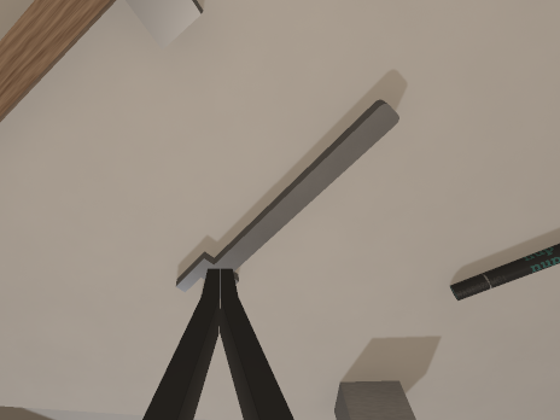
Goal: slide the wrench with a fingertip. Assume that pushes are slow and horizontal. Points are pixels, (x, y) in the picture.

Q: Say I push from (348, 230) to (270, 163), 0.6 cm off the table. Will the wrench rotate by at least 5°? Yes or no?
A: Yes
